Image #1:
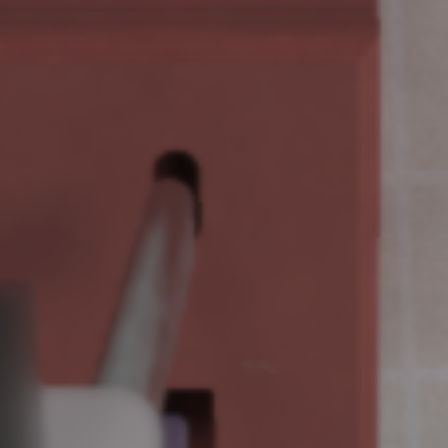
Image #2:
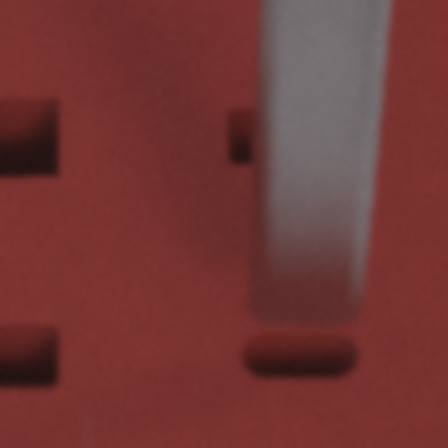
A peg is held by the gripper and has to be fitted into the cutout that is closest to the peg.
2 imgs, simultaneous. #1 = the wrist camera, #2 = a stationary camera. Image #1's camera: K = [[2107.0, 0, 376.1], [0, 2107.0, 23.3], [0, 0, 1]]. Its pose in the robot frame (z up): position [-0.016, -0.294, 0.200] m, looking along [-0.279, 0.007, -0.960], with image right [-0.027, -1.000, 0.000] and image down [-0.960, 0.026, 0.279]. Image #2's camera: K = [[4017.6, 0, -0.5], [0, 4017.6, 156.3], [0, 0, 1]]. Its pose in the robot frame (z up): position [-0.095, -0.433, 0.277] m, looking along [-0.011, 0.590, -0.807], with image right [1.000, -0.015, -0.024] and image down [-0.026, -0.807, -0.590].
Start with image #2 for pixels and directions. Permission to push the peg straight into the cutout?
Yes. It's lined up and straight, so push it straight in.
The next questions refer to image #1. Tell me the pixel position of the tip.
(170, 227)
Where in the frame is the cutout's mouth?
(177, 198)
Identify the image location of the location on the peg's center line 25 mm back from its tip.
(135, 364)
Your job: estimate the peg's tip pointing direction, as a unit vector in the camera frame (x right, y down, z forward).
[0.00, -0.28, 0.96]
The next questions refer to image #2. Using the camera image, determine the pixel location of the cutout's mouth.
(300, 355)
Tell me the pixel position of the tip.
(304, 303)
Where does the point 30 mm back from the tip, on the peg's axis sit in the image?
(322, 39)
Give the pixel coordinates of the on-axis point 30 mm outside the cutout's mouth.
(316, 101)
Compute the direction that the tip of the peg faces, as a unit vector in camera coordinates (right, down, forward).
[0.02, 0.59, 0.81]
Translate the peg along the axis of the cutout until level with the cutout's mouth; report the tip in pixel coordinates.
(301, 356)
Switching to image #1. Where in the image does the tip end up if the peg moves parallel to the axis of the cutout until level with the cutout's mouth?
(177, 197)
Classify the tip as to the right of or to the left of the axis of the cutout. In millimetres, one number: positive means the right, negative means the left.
0
